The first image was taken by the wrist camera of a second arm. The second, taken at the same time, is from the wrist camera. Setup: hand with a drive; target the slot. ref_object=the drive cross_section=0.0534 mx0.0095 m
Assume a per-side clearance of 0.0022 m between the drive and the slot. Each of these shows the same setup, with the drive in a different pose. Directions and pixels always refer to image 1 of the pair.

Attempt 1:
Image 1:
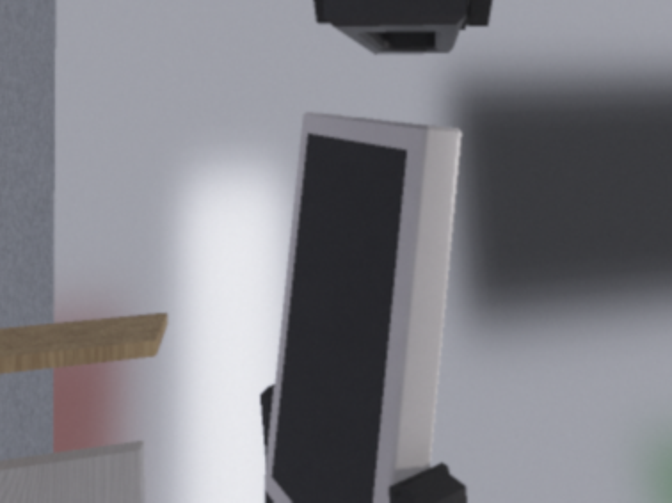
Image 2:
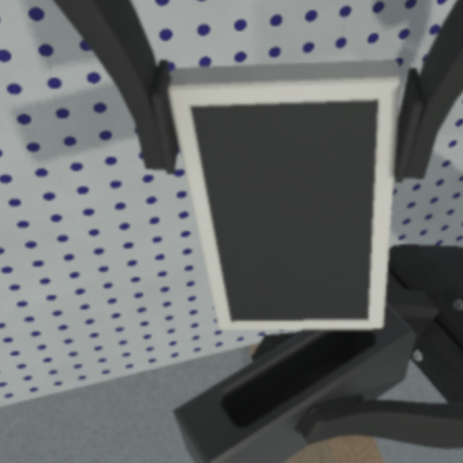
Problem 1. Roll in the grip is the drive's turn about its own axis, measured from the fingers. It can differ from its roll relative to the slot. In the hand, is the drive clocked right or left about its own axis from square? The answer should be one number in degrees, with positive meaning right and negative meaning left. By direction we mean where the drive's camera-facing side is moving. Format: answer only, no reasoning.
+1
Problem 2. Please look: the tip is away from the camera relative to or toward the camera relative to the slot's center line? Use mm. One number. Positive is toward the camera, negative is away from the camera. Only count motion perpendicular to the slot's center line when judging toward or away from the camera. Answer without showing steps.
+4.5
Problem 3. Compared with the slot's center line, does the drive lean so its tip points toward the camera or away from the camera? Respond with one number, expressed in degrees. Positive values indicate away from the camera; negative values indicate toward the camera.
+1
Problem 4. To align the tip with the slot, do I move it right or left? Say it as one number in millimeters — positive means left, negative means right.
-7.4

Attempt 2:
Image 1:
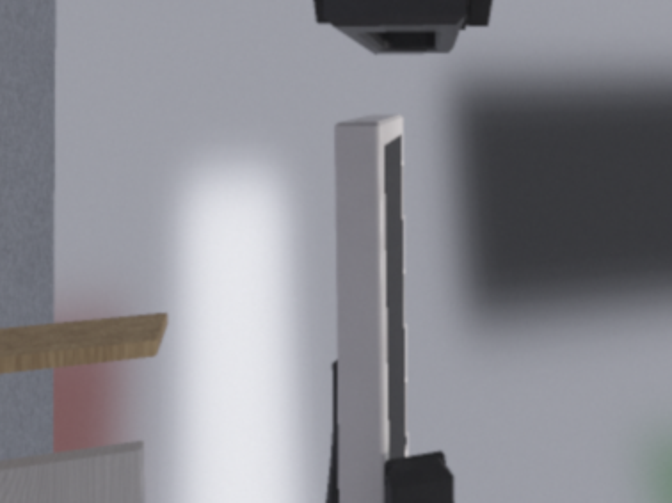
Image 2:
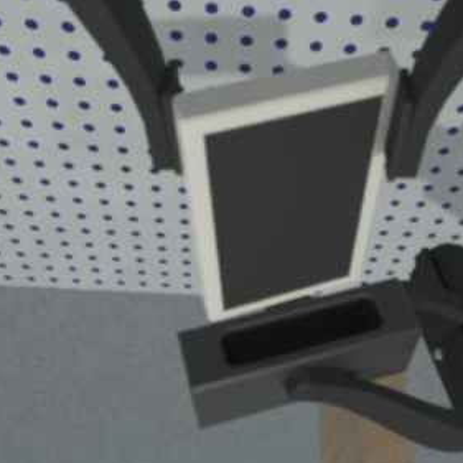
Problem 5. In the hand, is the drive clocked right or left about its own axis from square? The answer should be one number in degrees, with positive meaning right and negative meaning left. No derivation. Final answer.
-20
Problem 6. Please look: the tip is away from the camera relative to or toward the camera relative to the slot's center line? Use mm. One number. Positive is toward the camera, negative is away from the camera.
-5.9
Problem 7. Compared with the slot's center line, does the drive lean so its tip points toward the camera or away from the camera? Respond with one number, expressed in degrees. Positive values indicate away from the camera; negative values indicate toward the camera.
0
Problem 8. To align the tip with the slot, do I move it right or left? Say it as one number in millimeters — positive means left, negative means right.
-7.5

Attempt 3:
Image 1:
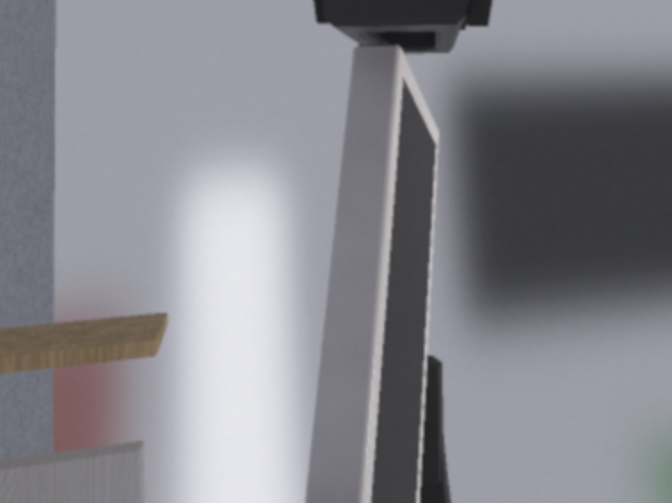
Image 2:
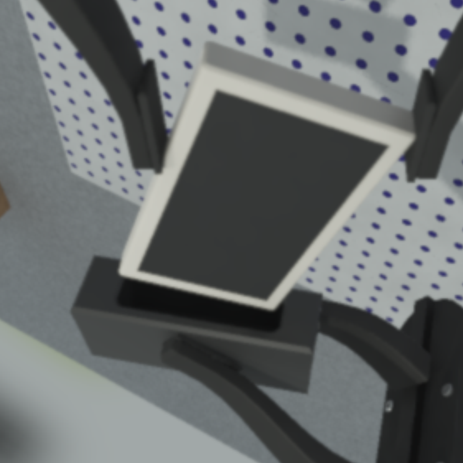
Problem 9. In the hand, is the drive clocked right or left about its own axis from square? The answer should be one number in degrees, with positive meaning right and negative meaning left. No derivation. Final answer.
0
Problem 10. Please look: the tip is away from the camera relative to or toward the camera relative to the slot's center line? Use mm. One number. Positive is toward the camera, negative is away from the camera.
+0.9
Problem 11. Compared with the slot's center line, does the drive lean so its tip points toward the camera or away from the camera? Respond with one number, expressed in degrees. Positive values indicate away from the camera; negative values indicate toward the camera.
+21
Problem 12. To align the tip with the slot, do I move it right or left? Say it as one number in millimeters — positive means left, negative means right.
-0.7

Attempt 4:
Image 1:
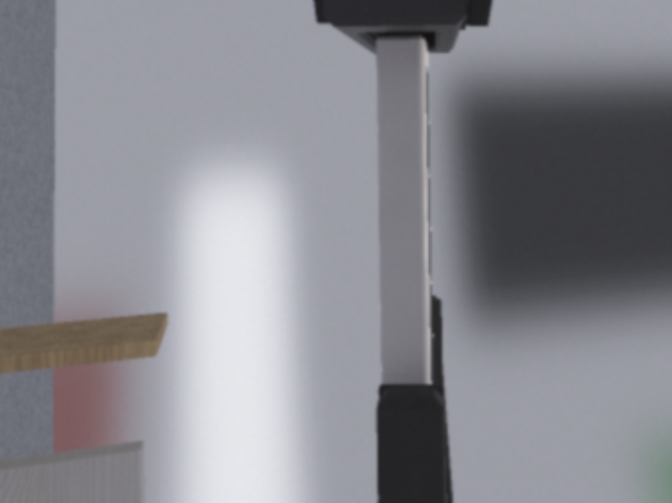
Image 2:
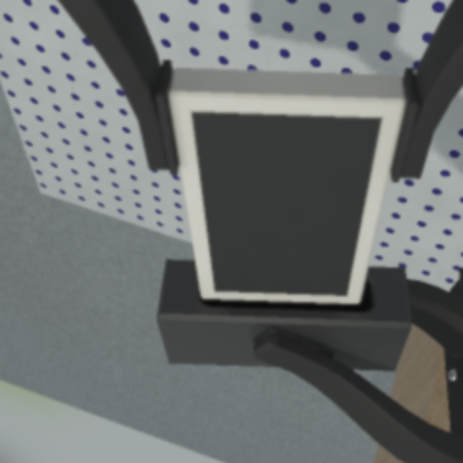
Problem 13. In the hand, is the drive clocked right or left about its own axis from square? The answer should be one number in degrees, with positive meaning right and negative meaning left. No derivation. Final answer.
0
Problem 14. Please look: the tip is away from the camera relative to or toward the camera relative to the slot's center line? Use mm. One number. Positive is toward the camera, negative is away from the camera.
-2.2
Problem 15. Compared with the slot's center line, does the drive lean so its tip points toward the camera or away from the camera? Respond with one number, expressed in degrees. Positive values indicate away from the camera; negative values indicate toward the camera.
0
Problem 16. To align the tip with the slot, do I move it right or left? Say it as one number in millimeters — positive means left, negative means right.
+0.2

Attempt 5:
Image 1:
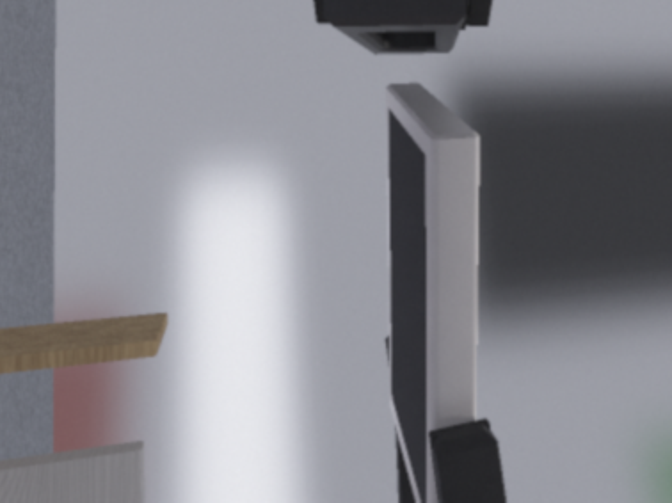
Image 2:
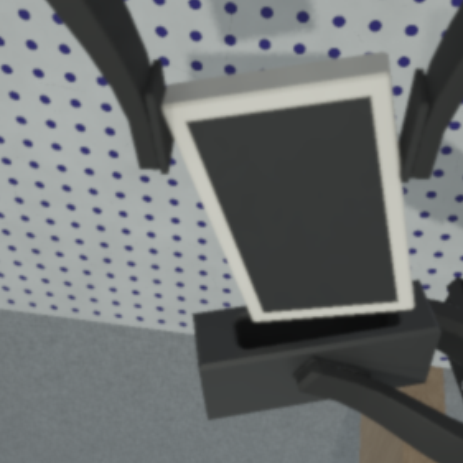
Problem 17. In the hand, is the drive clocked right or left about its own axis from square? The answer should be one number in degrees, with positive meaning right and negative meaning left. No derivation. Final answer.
+1
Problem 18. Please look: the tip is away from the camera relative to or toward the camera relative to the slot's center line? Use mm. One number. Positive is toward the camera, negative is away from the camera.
+3.4
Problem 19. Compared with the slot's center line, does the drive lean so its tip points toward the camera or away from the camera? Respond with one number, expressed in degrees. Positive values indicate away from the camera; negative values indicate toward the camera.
-12
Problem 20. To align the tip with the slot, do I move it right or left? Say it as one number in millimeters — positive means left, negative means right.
+4.4

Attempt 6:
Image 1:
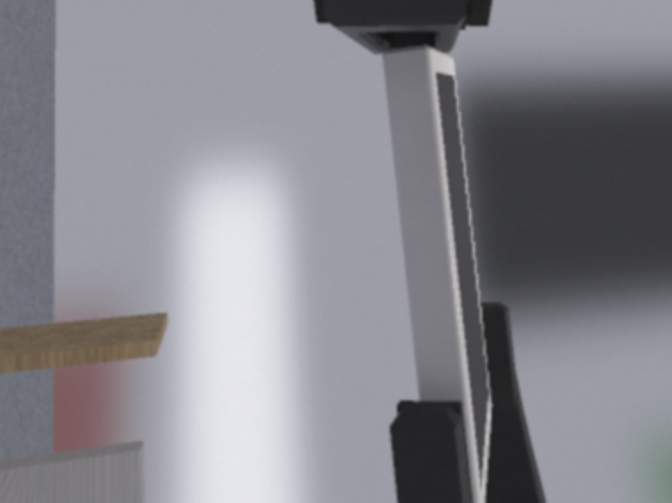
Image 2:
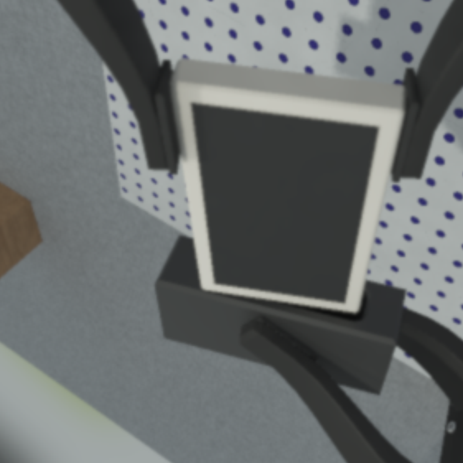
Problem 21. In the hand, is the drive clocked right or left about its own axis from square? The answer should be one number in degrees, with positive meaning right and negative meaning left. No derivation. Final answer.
+8
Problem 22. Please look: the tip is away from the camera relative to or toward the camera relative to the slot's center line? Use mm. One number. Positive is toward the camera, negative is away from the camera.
+0.1
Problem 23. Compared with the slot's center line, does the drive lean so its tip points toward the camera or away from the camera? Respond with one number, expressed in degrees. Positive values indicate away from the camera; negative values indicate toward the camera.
0
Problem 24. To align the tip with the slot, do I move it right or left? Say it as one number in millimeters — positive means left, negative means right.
+4.1
